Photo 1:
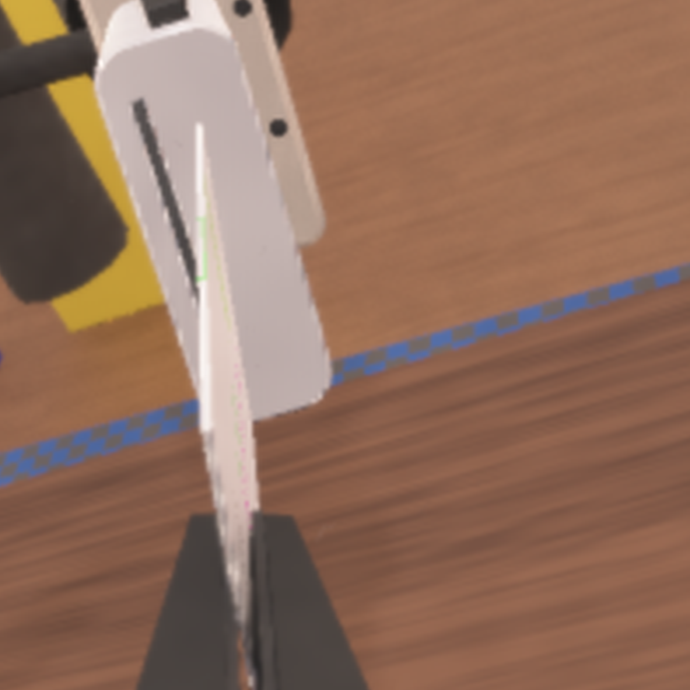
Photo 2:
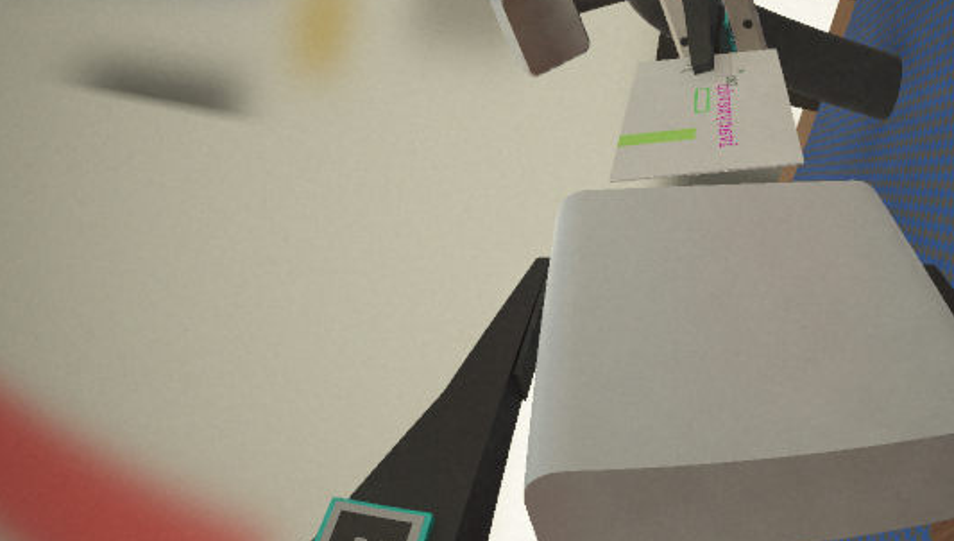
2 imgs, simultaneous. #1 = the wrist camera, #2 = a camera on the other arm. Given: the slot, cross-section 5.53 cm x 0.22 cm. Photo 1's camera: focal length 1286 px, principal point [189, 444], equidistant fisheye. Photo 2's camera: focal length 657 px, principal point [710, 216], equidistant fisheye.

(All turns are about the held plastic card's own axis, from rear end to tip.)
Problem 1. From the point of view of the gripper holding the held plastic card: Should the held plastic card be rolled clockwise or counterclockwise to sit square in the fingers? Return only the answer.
clockwise
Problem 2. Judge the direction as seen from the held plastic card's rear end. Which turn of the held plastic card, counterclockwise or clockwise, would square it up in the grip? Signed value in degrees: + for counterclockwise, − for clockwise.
-11
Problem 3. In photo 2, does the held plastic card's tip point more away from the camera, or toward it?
toward
